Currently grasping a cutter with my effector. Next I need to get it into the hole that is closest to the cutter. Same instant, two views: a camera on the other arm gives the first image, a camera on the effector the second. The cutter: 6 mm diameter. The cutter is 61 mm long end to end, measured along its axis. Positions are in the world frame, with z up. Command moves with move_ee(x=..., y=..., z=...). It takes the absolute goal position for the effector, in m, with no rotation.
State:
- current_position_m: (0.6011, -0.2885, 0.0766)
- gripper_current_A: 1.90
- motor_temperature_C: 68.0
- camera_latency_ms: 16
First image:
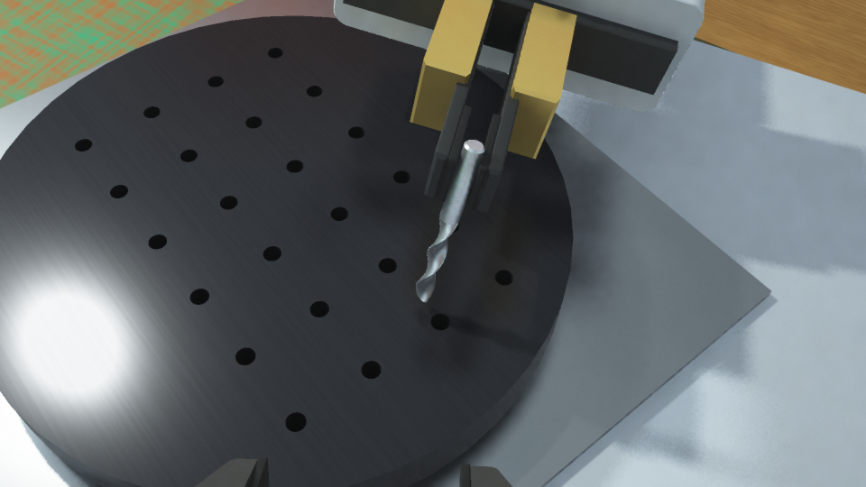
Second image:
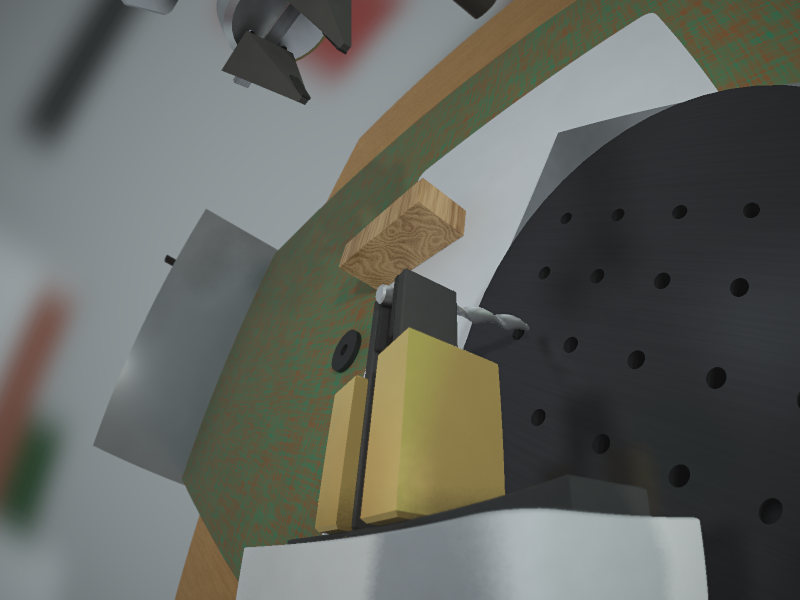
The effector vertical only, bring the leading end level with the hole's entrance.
move_ee(x=0.6011, y=-0.2885, z=0.0702)
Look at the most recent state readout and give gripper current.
1.90 A
